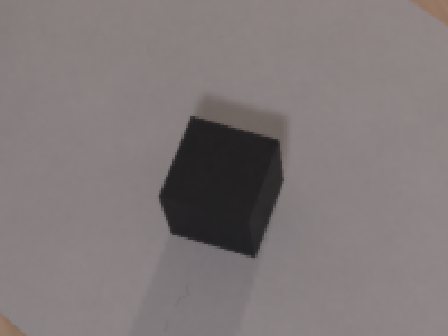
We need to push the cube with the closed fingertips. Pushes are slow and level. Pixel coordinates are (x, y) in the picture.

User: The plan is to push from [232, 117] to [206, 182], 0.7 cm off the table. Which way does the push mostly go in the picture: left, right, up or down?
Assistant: down

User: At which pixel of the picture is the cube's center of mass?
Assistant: [223, 188]

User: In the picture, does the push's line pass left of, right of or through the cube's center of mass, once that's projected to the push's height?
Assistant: Left of it

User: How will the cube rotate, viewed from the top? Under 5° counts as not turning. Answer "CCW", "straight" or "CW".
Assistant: CCW
